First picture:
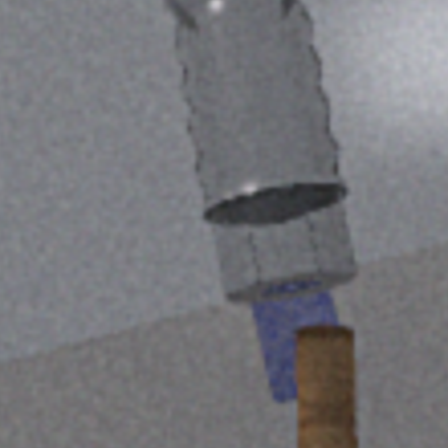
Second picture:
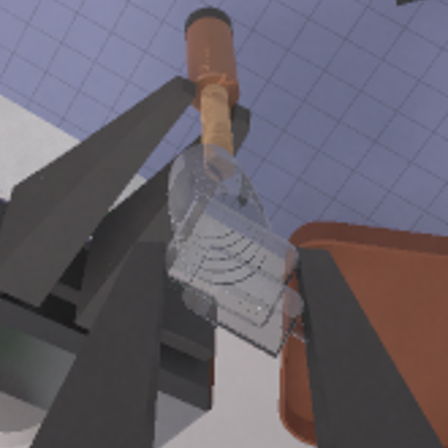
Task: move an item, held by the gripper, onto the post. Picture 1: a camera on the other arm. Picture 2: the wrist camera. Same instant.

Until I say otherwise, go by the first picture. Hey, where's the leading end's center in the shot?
(291, 287)

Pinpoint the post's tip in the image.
(324, 332)

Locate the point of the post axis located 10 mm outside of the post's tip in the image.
(322, 241)

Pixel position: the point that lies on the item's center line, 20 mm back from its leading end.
(258, 114)

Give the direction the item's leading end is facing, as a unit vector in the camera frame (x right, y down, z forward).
[0.16, 0.91, -0.39]

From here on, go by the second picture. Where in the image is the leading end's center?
(205, 179)

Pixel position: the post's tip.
(219, 168)

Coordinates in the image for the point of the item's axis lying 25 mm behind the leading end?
(219, 223)

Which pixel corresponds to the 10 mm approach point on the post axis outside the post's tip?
(222, 202)

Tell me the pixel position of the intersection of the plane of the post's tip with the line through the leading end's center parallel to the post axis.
(204, 162)

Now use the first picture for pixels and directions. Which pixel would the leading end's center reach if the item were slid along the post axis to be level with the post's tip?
(292, 333)

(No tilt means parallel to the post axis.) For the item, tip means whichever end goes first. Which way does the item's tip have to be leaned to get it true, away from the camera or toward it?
Away

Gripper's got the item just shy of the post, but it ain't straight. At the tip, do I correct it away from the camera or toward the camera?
Away

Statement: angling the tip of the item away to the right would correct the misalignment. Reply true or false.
false

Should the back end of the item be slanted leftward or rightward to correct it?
It should be slanted rightward.

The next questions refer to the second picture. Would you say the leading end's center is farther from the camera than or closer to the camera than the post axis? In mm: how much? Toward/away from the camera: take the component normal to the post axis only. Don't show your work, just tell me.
1.6 mm closer

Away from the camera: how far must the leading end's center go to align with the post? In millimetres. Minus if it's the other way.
1.6
